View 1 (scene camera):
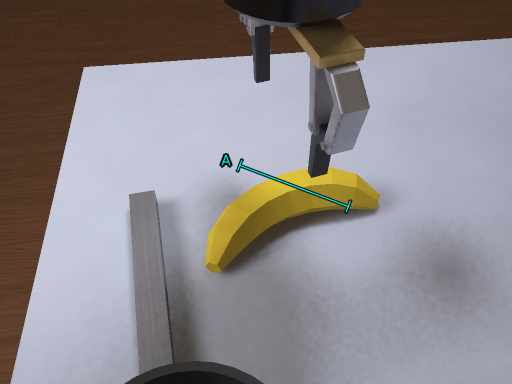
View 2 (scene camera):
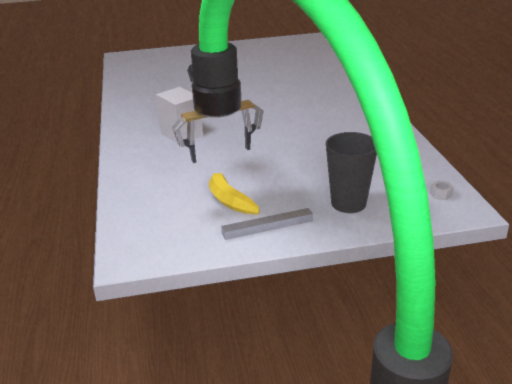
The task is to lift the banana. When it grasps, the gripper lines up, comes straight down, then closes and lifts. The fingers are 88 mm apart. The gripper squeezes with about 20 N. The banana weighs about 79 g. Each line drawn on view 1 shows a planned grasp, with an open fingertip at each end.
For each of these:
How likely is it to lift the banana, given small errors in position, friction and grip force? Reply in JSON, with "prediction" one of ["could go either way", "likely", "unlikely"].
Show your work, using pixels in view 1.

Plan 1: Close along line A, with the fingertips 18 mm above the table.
Open fingertips: (239, 165) and (348, 206)
Way in: clear.
The fingers overlap it by 12 mm from their tips.
They meet a corner or a slope.
That's too steep for friction to hold.
Answer: {"prediction": "unlikely"}
